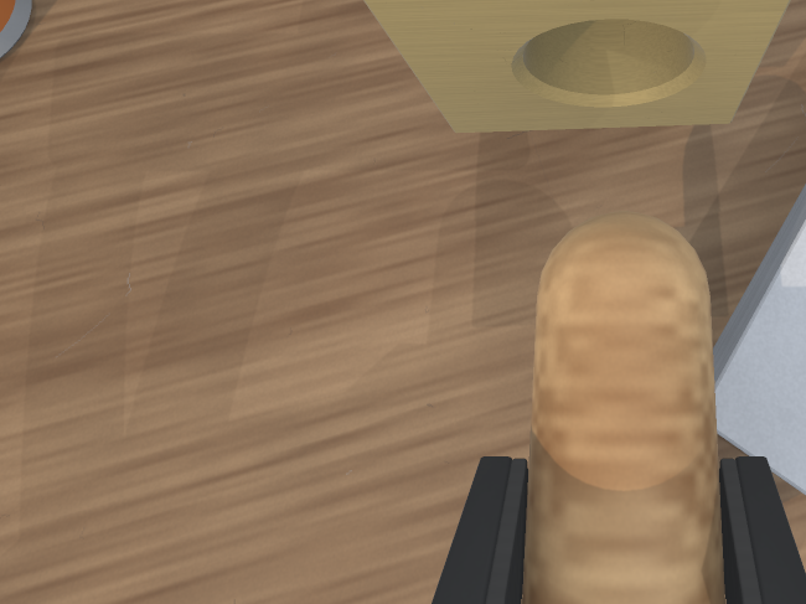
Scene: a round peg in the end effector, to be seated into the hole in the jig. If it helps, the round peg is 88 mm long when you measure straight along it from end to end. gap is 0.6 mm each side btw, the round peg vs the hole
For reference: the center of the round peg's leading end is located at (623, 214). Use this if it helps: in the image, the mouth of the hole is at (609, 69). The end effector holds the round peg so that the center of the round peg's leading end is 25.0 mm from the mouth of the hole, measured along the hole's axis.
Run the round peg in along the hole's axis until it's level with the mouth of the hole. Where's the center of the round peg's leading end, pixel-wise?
(618, 92)

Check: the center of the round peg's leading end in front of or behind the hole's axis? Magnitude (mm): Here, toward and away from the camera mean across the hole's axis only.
behind, 10.3 mm

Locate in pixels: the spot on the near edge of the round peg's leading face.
(623, 210)

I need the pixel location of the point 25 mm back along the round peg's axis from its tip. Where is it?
(623, 358)

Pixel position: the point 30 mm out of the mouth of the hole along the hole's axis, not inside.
(615, 230)

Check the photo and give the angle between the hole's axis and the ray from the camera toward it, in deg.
64°
